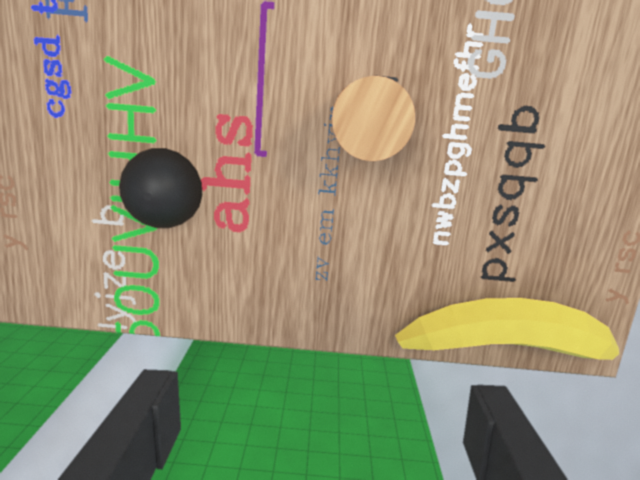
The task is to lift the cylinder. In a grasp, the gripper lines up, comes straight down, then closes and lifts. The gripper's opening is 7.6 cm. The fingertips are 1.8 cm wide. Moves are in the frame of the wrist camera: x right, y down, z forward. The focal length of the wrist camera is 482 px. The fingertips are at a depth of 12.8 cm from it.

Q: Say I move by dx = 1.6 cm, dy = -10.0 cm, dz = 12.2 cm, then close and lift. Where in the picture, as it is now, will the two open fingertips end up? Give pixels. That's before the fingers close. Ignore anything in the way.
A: (278, 130) and (424, 136)

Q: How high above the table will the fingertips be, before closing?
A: 2.0 cm

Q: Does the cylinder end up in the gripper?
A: Yes

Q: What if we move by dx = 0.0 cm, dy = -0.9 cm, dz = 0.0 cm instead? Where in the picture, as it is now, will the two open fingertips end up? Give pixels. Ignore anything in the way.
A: (179, 365) and (466, 378)

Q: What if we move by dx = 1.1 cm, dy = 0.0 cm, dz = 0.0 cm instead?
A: (220, 400) and (507, 413)

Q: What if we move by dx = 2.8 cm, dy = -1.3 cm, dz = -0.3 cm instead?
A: (283, 353) and (577, 366)

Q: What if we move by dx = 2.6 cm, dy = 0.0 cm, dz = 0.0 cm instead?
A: (276, 400) and (563, 413)
